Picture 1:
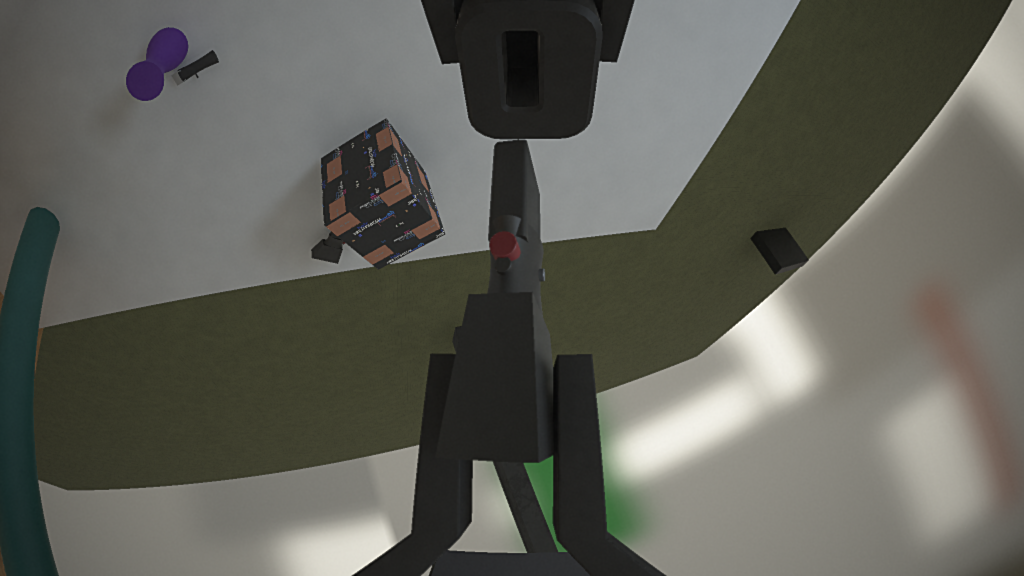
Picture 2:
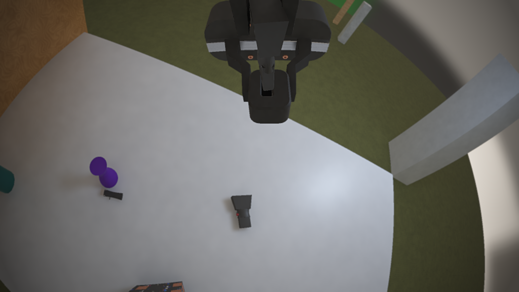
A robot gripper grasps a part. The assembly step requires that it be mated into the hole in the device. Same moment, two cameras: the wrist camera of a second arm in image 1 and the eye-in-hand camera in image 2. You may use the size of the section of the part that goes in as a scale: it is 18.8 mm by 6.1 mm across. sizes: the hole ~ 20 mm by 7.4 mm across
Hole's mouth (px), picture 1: [521, 73]
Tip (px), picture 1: [519, 169]
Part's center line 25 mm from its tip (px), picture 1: [516, 288]
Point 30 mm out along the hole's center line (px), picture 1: [520, 183]
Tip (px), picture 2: [266, 78]
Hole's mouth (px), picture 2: [266, 84]
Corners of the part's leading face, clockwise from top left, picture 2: [259, 68], [268, 67], [273, 89], [263, 90]
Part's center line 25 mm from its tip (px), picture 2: [265, 47]
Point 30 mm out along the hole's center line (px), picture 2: [267, 50]
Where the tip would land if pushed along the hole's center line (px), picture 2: [266, 96]
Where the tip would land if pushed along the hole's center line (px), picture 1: [519, 112]

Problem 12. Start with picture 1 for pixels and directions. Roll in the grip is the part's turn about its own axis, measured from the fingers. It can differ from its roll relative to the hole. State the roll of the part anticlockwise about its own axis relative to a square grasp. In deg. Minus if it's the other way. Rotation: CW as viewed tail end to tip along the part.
8

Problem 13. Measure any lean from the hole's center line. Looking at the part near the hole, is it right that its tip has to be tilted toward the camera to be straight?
No

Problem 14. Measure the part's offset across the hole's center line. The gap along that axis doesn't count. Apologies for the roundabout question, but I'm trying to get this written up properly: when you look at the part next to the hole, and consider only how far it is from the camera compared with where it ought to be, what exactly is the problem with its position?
It's too far from the camera

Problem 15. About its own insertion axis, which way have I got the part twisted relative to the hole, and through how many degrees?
Counterclockwise, through 8 degrees.

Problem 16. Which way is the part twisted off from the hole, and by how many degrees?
Counterclockwise, 8°

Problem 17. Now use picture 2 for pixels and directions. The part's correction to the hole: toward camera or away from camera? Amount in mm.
Away from camera, 10.9 mm.

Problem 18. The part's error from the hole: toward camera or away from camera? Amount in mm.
Toward camera, 10.9 mm.
